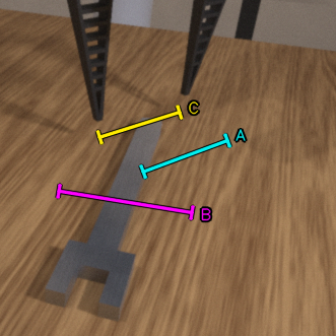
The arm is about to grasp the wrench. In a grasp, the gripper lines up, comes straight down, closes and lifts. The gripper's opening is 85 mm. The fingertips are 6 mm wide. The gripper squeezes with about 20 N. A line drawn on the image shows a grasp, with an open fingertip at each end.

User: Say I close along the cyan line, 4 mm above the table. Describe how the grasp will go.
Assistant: A finger hits the wrench on the way in.
